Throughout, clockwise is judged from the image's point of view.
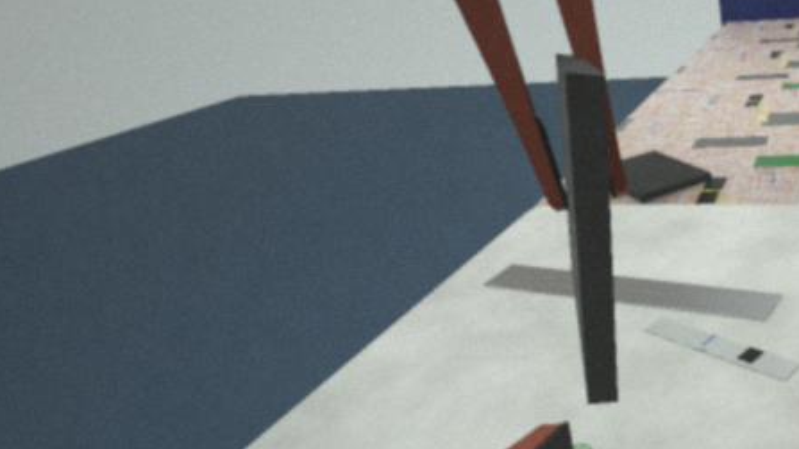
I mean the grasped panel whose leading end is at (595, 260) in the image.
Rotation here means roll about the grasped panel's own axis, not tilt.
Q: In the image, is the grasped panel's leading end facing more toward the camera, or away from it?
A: toward
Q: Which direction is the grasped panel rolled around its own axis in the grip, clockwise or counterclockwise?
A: clockwise
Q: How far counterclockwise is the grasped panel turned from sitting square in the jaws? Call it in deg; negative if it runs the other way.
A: -15
